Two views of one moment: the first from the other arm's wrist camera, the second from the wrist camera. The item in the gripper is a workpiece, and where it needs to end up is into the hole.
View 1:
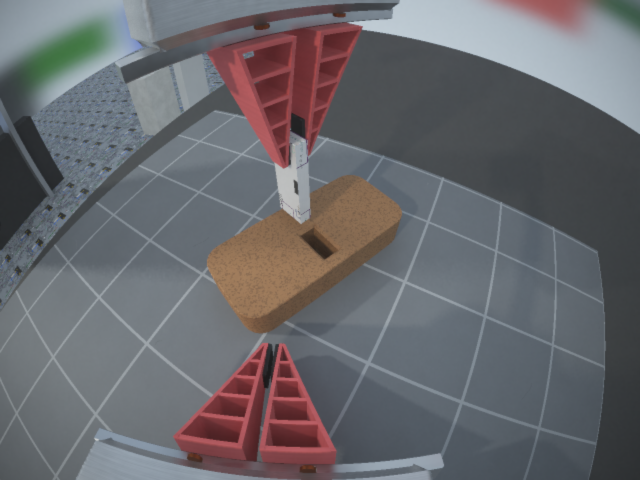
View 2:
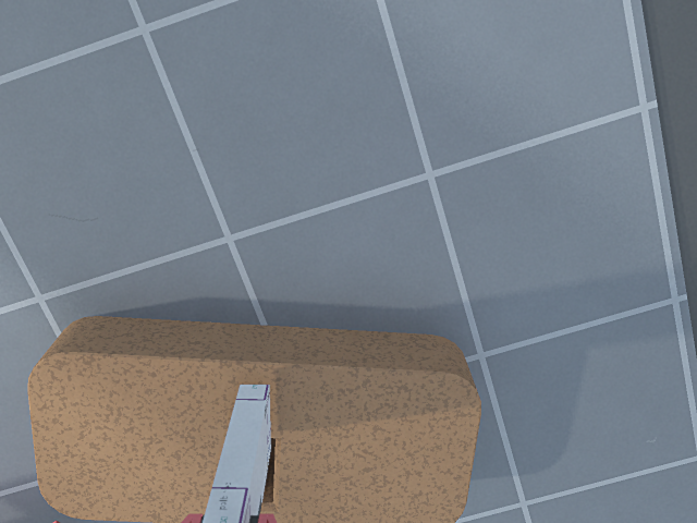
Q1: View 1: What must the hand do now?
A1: Roll the workpiece 3° clockwise, as seen from its tail end. Move the workpiece 12.6 mm to the right and 17.3 mm toward the viewer. Then push it straight in.
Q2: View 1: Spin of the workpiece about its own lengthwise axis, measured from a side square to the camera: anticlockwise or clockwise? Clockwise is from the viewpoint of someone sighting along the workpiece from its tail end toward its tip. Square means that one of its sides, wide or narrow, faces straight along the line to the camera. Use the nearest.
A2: Anticlockwise
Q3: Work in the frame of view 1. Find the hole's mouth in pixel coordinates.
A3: (319, 241)
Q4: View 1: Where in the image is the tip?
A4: (295, 212)
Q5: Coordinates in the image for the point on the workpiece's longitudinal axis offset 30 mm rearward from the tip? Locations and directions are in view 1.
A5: (291, 170)
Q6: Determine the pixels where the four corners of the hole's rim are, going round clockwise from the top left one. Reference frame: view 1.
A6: (300, 234), (313, 225), (338, 248), (324, 258)
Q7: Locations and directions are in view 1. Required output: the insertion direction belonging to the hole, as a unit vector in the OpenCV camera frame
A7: [-0.01, 0.62, 0.78]
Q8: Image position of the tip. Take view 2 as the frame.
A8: (255, 416)
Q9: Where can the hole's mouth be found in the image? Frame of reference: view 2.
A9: (255, 474)
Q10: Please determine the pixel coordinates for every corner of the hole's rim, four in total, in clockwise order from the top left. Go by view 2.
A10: (236, 440), (275, 441), (272, 507), (235, 505)
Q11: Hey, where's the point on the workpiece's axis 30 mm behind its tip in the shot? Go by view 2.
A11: (238, 497)
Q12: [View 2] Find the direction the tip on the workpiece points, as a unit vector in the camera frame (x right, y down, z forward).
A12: [0.00, -0.35, 0.94]
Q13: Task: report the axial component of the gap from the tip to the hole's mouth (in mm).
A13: 5.2 mm
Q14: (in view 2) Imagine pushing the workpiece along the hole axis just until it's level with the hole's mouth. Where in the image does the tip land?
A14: (258, 404)
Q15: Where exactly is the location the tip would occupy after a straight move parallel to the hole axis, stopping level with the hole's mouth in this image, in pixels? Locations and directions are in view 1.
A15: (295, 218)
